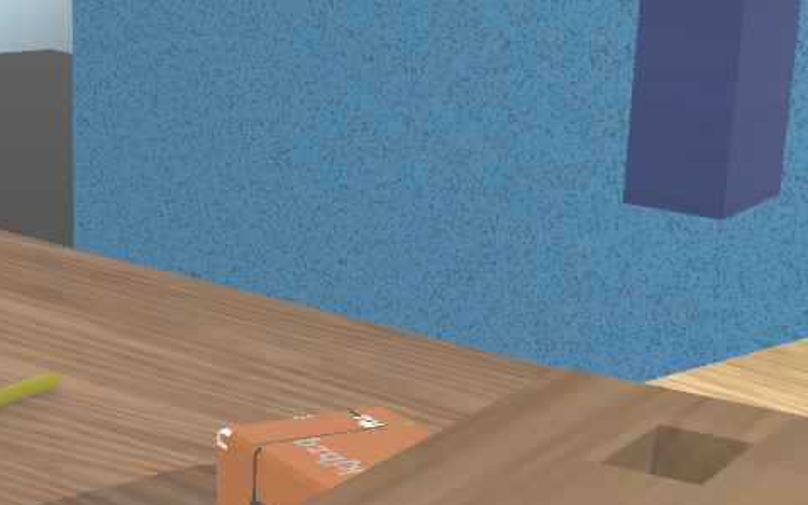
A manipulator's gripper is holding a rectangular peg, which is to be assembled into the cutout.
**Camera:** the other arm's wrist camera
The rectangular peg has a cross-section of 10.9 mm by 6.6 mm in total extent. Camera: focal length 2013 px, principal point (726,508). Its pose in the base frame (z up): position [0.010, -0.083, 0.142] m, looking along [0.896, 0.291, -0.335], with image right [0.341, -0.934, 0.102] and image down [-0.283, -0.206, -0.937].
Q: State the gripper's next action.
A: It's lined up and straight, so push it straight in.
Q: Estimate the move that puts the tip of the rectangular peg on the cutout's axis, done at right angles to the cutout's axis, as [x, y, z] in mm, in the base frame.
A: [-0.1, 0.1, 0.0]
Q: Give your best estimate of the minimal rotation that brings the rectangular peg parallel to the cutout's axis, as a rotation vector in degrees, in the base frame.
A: [0, 0, 0]
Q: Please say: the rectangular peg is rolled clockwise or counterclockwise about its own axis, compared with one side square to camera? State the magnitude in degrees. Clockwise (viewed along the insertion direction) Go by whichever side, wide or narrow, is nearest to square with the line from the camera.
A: Clockwise, 19.6°
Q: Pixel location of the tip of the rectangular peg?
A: (703,198)
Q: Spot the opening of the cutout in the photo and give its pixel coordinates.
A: (677,446)
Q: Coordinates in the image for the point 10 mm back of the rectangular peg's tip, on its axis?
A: (719,38)
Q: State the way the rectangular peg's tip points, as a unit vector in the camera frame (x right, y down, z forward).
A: [-0.10, 0.94, 0.34]
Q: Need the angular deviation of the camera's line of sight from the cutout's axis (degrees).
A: 72.0°
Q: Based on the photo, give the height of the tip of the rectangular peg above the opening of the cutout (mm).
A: 17 mm
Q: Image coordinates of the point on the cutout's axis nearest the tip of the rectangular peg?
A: (701,198)
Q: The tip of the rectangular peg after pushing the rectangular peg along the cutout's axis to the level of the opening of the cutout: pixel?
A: (679,446)
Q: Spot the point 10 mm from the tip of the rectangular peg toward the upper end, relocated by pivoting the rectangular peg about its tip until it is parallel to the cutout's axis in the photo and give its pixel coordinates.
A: (719,38)
